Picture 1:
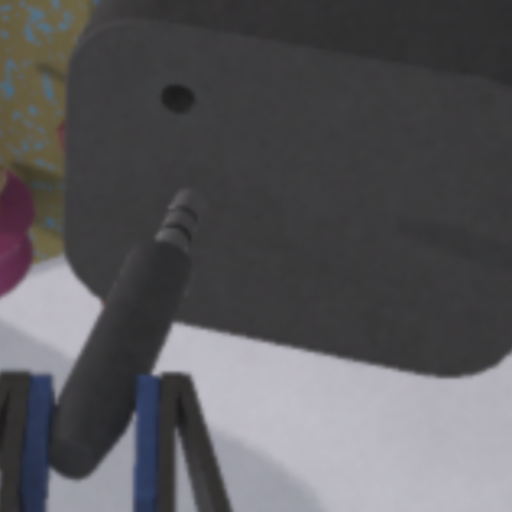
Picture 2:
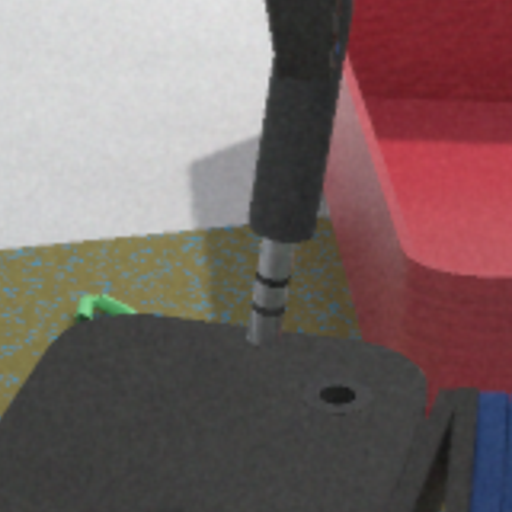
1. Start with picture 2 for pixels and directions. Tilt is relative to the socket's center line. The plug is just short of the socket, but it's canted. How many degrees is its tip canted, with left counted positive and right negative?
+7°
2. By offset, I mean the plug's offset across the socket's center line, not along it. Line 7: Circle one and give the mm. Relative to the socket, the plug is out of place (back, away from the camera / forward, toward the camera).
Forward, toward the camera, 2.3 mm
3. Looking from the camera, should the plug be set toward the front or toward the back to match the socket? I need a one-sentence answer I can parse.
It should be set toward the back.
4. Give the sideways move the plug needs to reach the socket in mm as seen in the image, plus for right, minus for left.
+8.2 mm
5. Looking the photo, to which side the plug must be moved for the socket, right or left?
Right
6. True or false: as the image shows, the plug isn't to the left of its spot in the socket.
False
